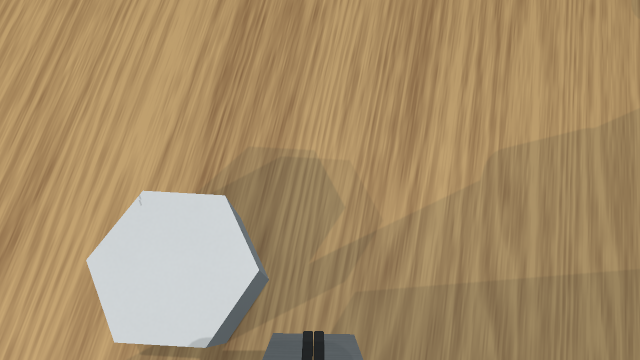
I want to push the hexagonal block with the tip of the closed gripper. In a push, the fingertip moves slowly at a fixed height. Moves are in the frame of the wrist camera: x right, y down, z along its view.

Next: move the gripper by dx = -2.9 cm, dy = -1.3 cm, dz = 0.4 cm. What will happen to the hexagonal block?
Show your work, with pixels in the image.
The push goes from [313, 355] to [200, 299].
In the image, it goes mostly left.
The center of mass is at [186, 270].
The push's line passes below the center of mass.
Pushing left, below the center of mass, turns it clockwise.
Answer: It slides, and turns clockwise by about 20° (seen from above).

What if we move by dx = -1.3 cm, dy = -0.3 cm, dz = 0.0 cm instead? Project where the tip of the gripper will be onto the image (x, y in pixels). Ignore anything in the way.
[260, 343]
